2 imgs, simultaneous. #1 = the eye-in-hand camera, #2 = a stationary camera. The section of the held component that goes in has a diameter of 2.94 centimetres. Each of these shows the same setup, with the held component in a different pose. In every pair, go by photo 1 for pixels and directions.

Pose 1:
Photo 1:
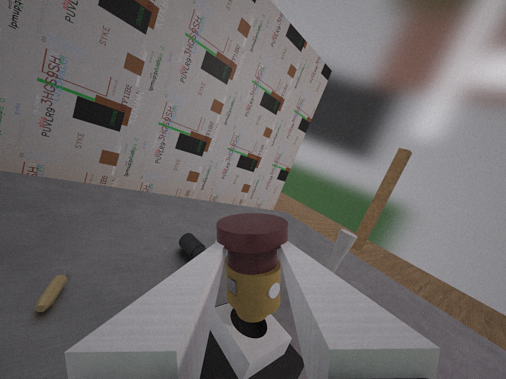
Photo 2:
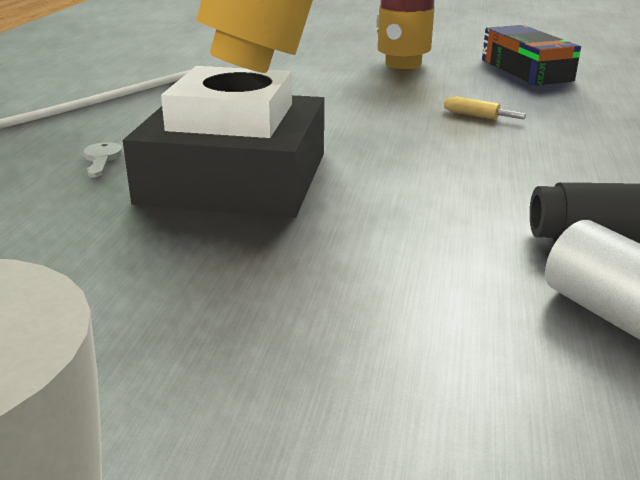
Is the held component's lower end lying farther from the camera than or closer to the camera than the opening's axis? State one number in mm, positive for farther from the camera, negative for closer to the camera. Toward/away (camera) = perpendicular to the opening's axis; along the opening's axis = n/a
1.4
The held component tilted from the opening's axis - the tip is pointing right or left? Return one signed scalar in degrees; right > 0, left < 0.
21.5
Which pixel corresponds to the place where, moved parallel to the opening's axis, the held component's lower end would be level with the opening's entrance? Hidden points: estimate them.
(249, 318)

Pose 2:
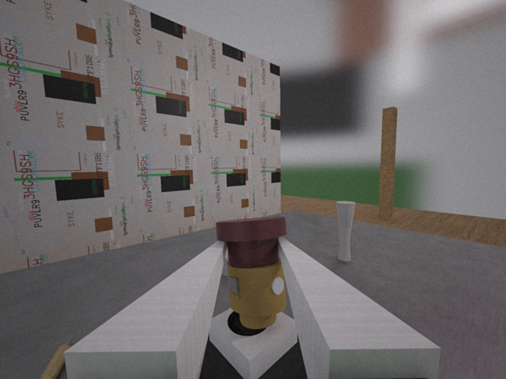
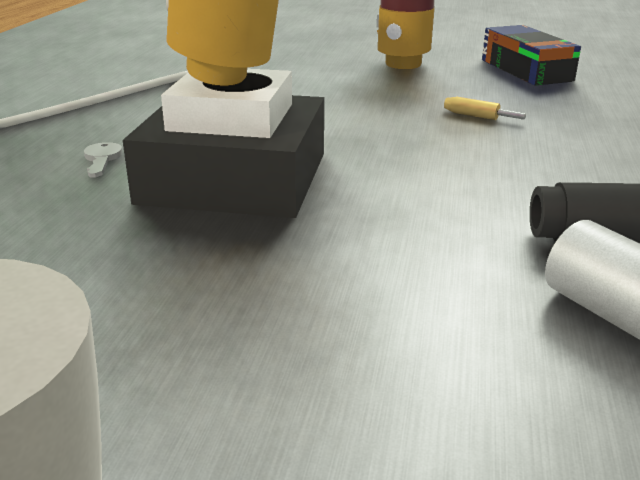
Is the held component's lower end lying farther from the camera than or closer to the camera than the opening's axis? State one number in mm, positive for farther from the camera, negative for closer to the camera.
-5.8
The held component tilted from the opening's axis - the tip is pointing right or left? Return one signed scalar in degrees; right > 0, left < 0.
3.3
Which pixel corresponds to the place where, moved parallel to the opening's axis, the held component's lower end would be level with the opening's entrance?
(258, 324)

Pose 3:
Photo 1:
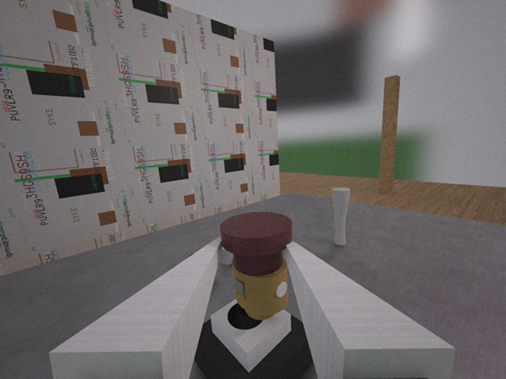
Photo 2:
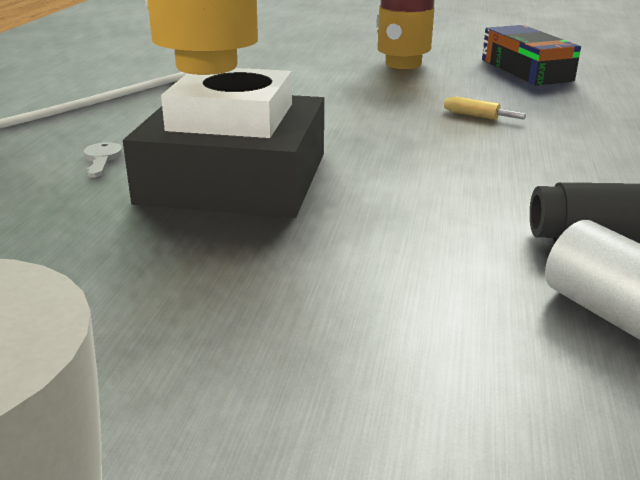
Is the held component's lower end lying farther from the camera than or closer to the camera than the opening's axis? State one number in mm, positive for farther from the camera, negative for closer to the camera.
-4.3
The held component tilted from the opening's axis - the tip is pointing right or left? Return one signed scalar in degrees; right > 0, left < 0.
0.0
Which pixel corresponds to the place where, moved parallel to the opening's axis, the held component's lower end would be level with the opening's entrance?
(262, 316)

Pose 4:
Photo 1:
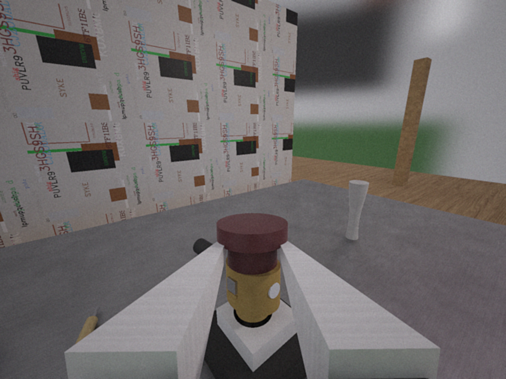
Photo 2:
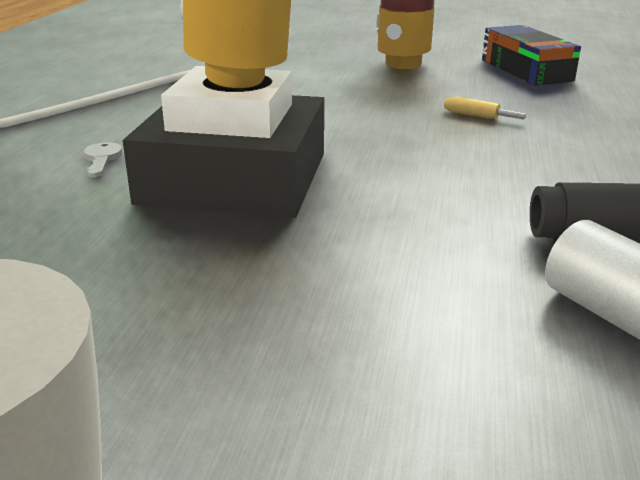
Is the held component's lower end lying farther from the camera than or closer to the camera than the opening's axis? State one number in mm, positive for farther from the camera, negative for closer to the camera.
-2.2
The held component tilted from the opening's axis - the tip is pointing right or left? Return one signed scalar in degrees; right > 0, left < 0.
-0.5
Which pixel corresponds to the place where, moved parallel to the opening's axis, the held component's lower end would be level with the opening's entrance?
(252, 312)
